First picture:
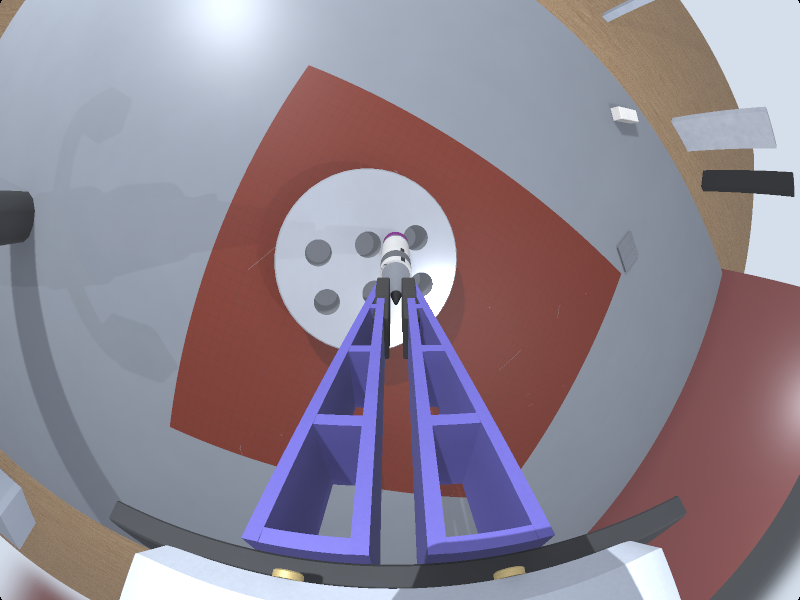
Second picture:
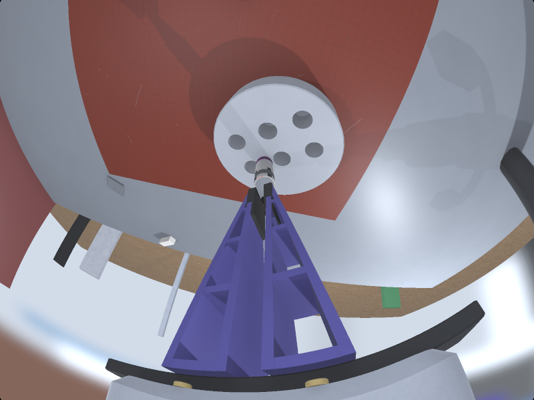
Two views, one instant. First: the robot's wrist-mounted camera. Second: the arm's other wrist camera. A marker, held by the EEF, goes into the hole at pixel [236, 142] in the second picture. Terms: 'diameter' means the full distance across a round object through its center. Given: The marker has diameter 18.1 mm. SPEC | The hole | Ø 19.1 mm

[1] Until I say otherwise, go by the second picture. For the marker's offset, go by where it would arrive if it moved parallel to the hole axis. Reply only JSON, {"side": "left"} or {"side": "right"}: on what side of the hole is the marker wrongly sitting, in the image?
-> {"side": "right"}
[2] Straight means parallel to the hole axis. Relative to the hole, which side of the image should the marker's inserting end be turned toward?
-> Right
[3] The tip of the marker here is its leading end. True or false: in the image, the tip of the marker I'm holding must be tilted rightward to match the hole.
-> True
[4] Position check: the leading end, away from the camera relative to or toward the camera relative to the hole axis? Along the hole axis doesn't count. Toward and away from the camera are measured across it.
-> away
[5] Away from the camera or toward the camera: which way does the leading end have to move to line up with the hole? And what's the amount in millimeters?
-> toward, 13.2 mm
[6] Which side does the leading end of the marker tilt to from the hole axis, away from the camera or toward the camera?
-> away
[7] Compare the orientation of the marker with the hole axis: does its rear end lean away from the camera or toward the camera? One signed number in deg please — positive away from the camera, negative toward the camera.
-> -21
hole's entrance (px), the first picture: [421, 284]
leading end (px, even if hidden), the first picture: [395, 243]
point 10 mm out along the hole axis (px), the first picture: [425, 287]
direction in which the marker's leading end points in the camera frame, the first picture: [-0.01, -0.47, 0.88]
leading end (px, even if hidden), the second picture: [264, 164]
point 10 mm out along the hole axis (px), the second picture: [234, 147]
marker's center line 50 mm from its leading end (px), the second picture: [264, 182]
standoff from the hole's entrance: 3.1 mm
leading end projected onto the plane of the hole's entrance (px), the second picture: [264, 162]
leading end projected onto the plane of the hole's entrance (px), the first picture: [394, 243]
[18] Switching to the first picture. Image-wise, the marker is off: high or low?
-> High
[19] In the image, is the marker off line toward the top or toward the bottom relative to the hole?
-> Toward the top
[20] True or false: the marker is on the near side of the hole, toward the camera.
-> True
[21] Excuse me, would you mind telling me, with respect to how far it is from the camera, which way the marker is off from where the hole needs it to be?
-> Too near the camera
